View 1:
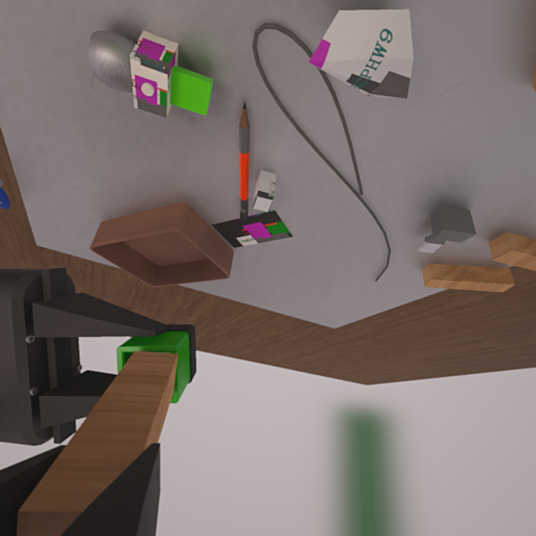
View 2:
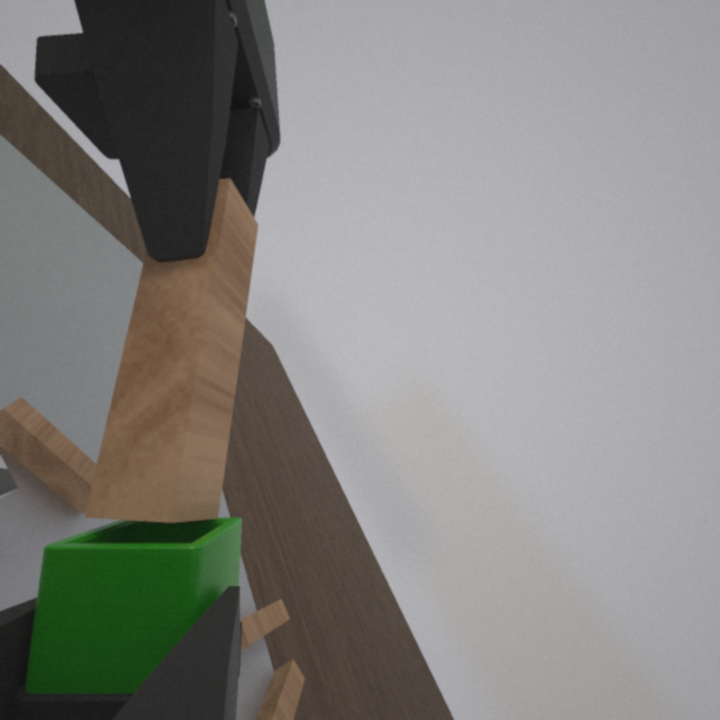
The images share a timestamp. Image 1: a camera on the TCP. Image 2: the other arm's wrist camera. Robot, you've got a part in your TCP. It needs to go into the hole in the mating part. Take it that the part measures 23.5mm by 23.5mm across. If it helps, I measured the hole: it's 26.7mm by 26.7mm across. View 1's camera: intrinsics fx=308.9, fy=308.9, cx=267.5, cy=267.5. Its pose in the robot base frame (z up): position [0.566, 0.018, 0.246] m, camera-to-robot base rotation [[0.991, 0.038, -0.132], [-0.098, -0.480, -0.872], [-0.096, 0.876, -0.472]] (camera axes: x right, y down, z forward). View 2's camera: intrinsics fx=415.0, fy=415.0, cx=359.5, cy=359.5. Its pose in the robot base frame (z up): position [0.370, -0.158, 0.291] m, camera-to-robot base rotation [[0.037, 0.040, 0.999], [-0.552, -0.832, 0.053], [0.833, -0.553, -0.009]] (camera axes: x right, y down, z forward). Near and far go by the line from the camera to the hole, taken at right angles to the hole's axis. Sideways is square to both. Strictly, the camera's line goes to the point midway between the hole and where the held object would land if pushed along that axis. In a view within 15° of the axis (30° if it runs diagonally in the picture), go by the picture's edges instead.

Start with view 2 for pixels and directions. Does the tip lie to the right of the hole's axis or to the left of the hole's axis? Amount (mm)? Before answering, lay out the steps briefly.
Tip at (156, 518), hole at (157, 529)
Gap along the axis ≈ 2.0 mm
Pushed straight in, it lands at (155, 525)
Its miss has a component of 2.0 px to the left
Scale that way ≈ 4.25 px/mm
Offset = 2.0 / 4.25 = 0.5 mm
Final answer: 0.5 mm left

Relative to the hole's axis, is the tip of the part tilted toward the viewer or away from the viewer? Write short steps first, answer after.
Tip at (156, 518)
50 mm back along its center line: (188, 343)
If it were straight, that would be at (172, 336)
The difference has a component of 3.7 px away from the viewer
At about 0.72 px/mm, that's 3.7 / 0.72 = 5.1 mm
Its back end leans asin(5.1 / 50) = 6° that way, so its tip points toward the viewer
Final answer: toward

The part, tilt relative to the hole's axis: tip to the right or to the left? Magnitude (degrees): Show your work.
Tip at (156, 518)
50 mm back along its center line: (188, 343)
If it were straight, that would be at (172, 336)
The difference has a component of 16.7 px to the right
At about 3.65 px/mm, that's 16.7 / 3.65 = 4.6 mm
Its back end leans asin(4.6 / 50) = 5° that way, so its tip points to the left
Final answer: 5° left

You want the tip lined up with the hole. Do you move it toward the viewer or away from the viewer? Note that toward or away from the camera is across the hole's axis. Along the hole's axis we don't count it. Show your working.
View 2: tip at (156, 518), hole at (157, 529)
View 1: tip at (154, 372), hole at (147, 375)
Let g be the gap along the axis, d the offset away from view 2's camera, and s the offset to the right in view 2
s ≈ -0.5 mm
In view 2 it looks 2.9 mm out along the axis: 0.98 g + 0.18 d = 2.9
In view 1 it looks -3.4 mm out along the axis: 0.51 g - 0.79 d + 0.34 s = -3.4
Solving: g = 2.0 mm, d = 5.4 mm
Final answer: toward

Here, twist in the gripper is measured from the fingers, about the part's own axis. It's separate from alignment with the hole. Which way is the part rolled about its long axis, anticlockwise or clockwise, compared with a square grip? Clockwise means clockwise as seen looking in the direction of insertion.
clockwise

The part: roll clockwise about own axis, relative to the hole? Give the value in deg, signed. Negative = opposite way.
9
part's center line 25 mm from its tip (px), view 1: (143, 395)
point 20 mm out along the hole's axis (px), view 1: (133, 392)
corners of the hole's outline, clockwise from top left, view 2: (69, 542), (133, 519), (226, 519), (188, 542)
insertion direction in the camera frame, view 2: [0.00, 0.98, -0.19]
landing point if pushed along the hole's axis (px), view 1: (155, 370)
